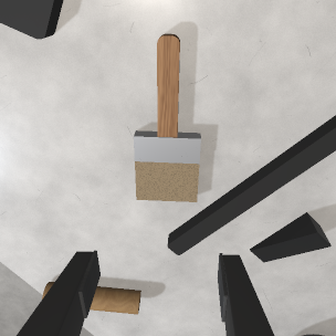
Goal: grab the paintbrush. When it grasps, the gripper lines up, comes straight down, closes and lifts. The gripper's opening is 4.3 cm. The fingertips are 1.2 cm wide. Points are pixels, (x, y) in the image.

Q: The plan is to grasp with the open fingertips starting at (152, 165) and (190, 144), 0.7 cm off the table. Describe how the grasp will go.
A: A finger hits the paintbrush on the way in.
